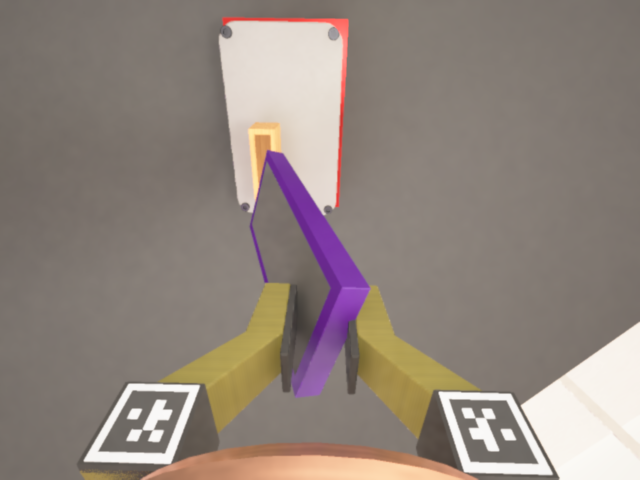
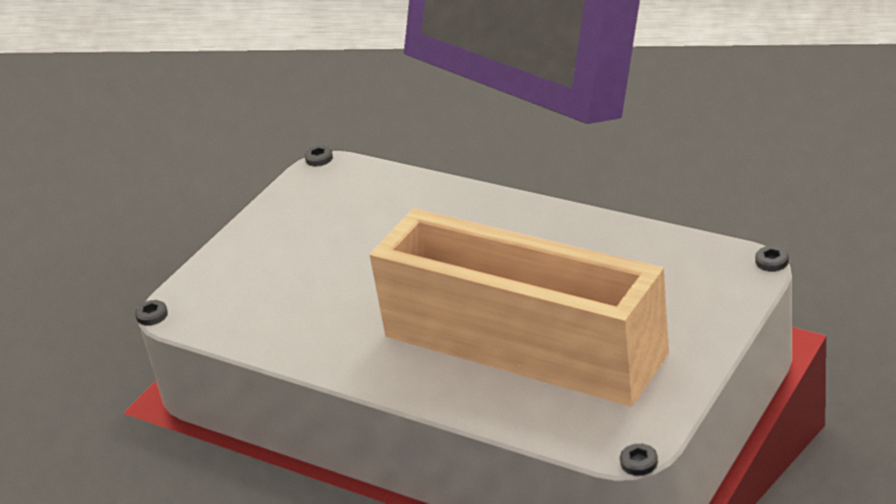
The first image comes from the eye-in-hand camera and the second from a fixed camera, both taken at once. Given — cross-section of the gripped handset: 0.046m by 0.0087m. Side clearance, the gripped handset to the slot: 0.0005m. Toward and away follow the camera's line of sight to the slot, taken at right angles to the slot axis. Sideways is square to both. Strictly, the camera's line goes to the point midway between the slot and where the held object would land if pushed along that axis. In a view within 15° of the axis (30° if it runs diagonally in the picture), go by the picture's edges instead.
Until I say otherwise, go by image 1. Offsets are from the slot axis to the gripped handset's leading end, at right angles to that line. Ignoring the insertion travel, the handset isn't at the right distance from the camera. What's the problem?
It's too close to the camera.

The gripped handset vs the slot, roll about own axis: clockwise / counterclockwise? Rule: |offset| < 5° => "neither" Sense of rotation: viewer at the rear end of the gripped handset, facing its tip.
clockwise

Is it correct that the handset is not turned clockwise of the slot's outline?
No

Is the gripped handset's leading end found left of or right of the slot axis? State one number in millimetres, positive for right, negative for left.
5.6

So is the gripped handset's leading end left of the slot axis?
no

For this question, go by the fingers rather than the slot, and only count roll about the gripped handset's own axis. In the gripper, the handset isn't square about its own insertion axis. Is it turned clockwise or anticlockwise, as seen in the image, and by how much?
clockwise, 17°

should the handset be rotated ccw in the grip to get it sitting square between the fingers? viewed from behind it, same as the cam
yes
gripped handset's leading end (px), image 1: (265, 191)
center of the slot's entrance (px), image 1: (264, 172)
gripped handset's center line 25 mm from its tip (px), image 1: (274, 213)
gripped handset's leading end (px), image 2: (507, 85)
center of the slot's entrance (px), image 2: (512, 260)
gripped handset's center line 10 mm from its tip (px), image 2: (514, 29)
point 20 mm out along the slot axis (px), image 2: (501, 171)
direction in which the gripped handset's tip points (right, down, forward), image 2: [-0.11, 0.93, 0.35]
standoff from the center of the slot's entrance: 33.6 mm
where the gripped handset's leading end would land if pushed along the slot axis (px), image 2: (526, 239)
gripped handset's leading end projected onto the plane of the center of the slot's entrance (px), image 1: (275, 171)
